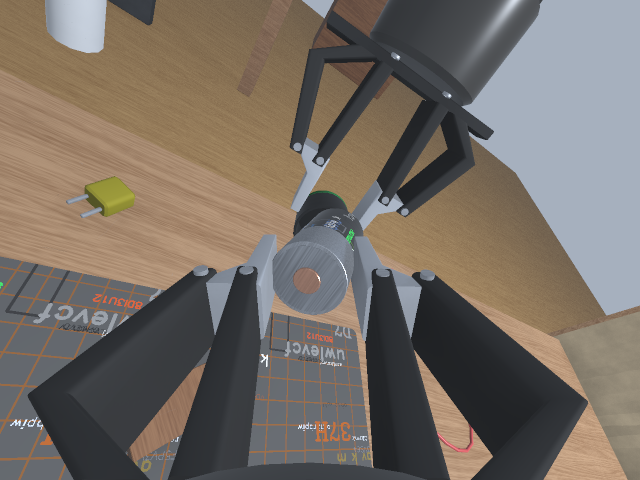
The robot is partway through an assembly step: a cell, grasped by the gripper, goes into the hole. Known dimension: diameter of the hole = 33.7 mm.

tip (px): (335, 235)
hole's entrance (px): (323, 234)
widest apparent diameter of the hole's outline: 55 px
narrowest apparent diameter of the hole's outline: 50 px
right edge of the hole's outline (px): (350, 231)
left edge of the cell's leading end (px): (309, 235)
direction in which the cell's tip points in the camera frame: [0.24, -0.32, 0.92]
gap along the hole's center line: 4.6 mm
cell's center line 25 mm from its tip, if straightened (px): (338, 254)
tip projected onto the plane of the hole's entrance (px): (335, 232)
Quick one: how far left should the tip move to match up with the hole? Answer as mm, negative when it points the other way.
7.7
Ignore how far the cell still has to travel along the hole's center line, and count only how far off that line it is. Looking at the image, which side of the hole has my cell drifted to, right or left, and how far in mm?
Right, 7.7 mm
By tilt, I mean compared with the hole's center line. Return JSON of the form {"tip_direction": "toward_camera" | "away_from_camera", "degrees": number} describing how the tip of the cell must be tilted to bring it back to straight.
{"tip_direction": "toward_camera", "degrees": 8}
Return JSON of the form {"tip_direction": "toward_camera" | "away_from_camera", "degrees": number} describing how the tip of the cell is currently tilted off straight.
{"tip_direction": "away_from_camera", "degrees": 8}
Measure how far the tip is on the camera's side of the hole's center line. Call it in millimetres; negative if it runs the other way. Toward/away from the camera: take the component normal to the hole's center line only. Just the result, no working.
0.7
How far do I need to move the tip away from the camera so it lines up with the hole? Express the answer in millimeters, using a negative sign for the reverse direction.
0.7
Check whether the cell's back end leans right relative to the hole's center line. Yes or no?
no
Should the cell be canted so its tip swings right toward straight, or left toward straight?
Left
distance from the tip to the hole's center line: 7.8 mm
